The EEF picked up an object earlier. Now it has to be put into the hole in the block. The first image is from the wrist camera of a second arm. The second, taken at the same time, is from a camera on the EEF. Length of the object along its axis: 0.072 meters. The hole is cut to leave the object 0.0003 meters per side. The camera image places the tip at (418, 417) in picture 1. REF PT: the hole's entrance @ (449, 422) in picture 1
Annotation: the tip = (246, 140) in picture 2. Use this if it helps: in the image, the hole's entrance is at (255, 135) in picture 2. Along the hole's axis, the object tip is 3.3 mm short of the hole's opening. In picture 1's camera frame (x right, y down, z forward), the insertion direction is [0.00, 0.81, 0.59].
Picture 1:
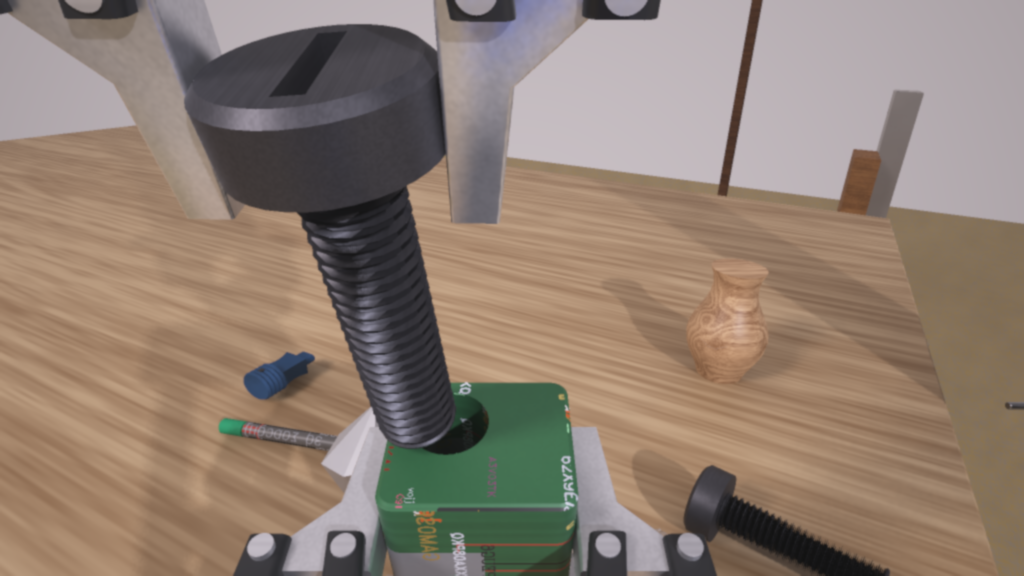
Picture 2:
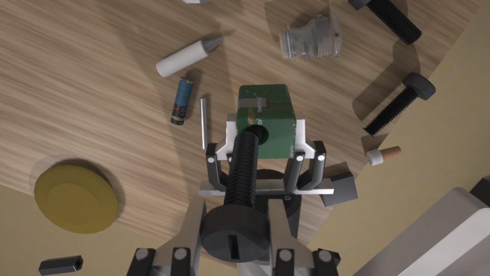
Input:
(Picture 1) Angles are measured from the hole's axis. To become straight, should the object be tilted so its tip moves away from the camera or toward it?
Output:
It should be tilted so its tip moves toward the camera.
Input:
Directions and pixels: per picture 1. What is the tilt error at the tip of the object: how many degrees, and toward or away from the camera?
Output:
5° away from the camera
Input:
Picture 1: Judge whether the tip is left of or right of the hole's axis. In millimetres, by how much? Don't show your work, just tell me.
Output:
6.2 mm left
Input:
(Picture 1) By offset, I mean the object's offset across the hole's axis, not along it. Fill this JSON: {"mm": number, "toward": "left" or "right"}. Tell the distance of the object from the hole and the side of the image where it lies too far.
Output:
{"mm": 6.2, "toward": "left"}
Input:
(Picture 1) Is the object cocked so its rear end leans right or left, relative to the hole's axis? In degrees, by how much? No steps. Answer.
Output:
5 degrees left
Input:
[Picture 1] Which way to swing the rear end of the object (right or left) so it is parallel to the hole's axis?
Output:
Right
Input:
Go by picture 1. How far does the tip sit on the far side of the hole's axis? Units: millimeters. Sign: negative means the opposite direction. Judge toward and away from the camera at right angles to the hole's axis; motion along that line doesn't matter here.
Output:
-0.3
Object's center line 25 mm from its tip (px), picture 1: (393, 332)
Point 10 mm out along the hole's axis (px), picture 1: (446, 388)
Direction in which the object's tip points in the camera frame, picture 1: [0.07, 0.75, 0.66]
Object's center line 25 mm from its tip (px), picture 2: (243, 168)
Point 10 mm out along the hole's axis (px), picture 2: (256, 144)
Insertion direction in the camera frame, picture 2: [0.02, -0.56, 0.83]
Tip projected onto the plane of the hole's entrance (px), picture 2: (246, 137)
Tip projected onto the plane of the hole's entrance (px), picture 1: (419, 428)
